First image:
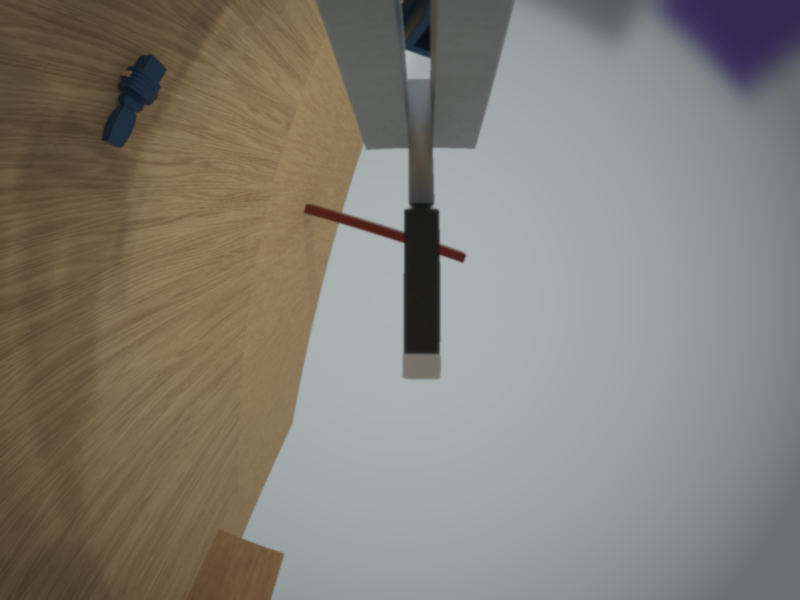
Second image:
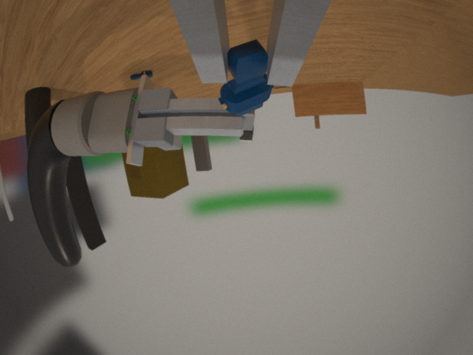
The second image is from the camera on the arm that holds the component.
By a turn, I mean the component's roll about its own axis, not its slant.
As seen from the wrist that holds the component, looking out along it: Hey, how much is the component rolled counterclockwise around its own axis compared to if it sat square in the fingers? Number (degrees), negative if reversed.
29
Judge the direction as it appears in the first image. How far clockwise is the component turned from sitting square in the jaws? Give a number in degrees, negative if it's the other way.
29
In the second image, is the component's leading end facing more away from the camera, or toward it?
away
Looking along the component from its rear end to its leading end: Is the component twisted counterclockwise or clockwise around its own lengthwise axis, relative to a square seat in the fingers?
counterclockwise
